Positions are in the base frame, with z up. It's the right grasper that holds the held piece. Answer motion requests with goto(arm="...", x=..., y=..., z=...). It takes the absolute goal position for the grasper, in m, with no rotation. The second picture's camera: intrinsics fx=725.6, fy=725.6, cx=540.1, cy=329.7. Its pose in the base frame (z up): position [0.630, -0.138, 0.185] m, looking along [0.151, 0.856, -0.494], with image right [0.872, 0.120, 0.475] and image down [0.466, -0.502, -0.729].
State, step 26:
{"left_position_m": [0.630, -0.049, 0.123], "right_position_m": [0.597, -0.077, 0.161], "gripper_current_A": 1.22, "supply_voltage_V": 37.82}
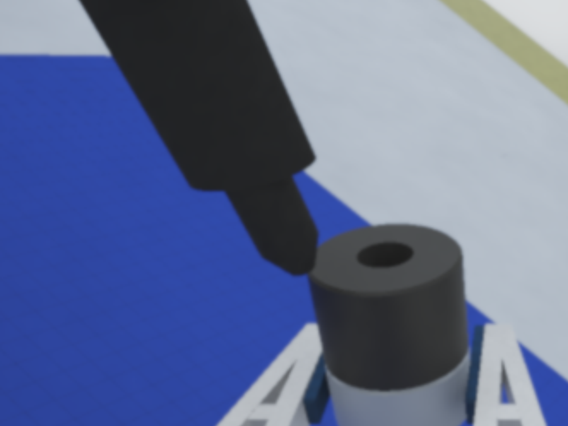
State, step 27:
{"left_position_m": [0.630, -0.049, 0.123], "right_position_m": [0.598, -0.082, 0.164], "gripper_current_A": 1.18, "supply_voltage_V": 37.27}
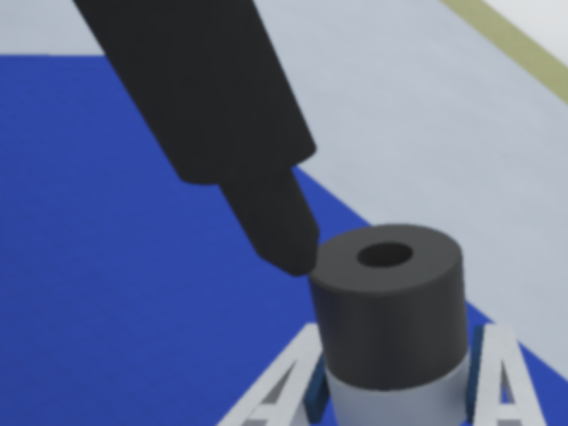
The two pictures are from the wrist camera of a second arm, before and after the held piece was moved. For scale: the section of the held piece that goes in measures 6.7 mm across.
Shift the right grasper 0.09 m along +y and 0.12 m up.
goto(arm="right", x=0.598, y=0.008, z=0.284)
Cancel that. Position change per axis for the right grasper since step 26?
[0.001, -0.005, 0.003]
